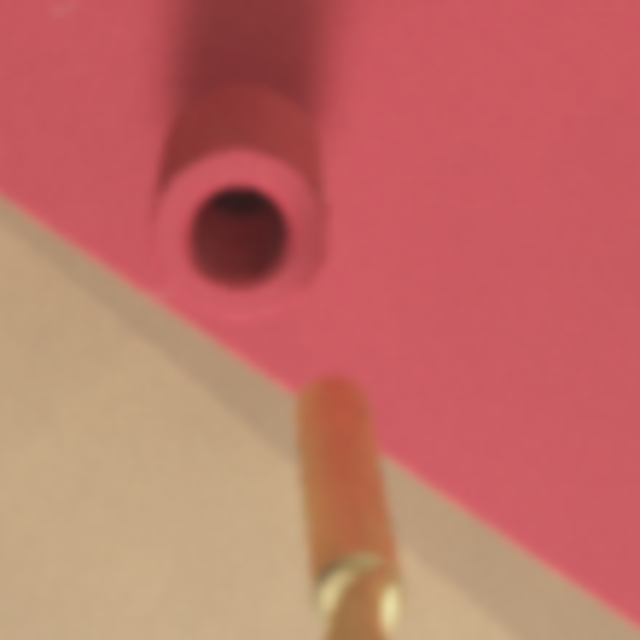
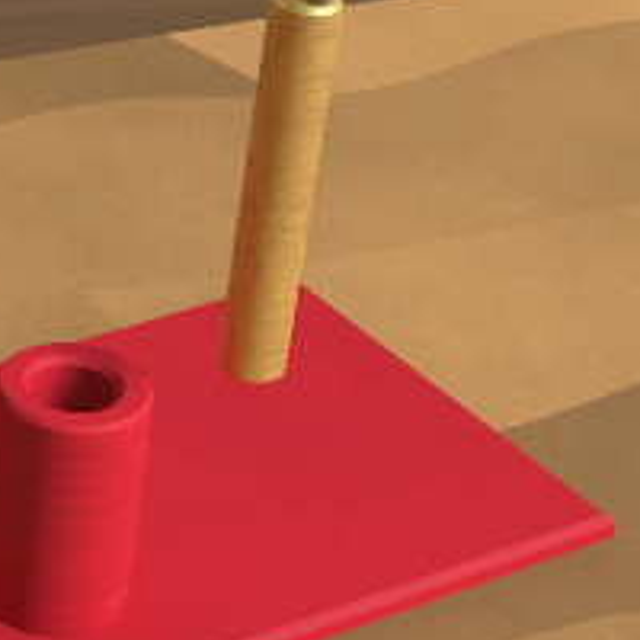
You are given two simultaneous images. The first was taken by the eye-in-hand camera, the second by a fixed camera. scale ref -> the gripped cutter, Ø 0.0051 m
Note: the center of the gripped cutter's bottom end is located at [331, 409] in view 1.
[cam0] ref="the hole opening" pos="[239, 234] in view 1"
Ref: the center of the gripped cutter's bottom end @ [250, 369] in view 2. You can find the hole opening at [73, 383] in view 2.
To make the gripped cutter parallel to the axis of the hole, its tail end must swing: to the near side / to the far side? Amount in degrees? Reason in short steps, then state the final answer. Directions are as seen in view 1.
If it were straight, the gripped cutter would be seen about 19° from end-on
It's seen about 19° from end-on
Its tail end leans 19 - 19 = 0°
Answer: 0°
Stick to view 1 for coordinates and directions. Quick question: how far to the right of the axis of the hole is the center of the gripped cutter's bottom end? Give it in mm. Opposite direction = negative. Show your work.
Leading end at [331, 409], hole at [239, 234]
Gap along the axis ≈ 1.4 mm
Pushed straight in, it lands at [331, 402]
Its miss has a component of 85.6 px right
Scale that way ≈ 14.97 px/mm
Offset = 85.6 / 14.97 = 5.7 mm
Answer: +5.7
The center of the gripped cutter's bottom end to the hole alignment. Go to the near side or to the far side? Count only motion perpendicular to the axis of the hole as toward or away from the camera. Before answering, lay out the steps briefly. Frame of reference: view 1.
View 1: leading end at [331, 409], hole at [239, 234]
View 2: leading end at [250, 369], hole at [73, 383]
Let g be the gap along the axis, d the offset away from view 1's camera, and s the offset to the right in view 1
s ≈ 5.7 mm
In view 1 it looks 11.5 mm out along the axis: 0.26 g + 0.96 d - 0.06 s = 11.5
In view 2 it looks 2.6 mm out along the axis: 0.83 g - 0.14 d + 0.54 s = 2.6
Solving: g = 1.4 mm, d = 11.9 mm
Answer: Near side
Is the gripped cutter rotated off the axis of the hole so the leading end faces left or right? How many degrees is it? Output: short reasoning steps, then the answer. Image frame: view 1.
Leading end at [331, 409]
30 mm back along its center line: [357, 590]
If it were straight, that would be at [348, 590]
The difference has a component of 9.4 px right
At about 18.23 px/mm, that's 9.4 / 18.23 = 0.5 mm
Its tail end leans asin(0.5 / 30) = 1° that way, so its leading end points left
Answer: Left, 1°
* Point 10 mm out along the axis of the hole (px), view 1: [238, 276]
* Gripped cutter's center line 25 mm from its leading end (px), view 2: [295, 75]
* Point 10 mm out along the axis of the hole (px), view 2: [86, 271]
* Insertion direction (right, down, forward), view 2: [-0.01, 0.86, 0.51]
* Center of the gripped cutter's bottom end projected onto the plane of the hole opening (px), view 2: [248, 385]
